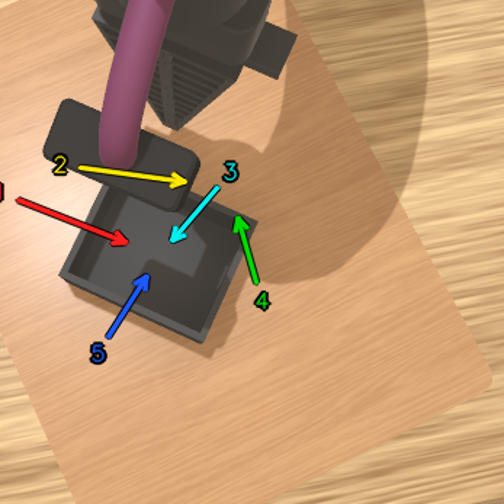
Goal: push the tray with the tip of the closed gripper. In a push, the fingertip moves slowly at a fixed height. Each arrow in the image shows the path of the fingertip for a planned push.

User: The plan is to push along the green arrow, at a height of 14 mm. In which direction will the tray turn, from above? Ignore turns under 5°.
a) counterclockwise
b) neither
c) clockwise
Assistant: a

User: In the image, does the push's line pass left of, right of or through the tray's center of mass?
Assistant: Right of it

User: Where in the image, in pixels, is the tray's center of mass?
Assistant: [159, 254]

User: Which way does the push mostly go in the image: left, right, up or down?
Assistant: up

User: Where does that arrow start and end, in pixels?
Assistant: From [256, 282] to [238, 218]
